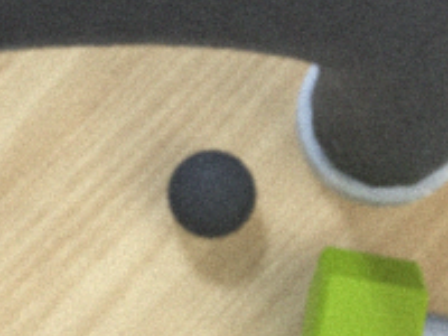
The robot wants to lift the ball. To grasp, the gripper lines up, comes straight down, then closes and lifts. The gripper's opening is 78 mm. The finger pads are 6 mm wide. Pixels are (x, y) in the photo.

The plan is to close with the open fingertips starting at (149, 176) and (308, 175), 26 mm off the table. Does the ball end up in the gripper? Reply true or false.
true
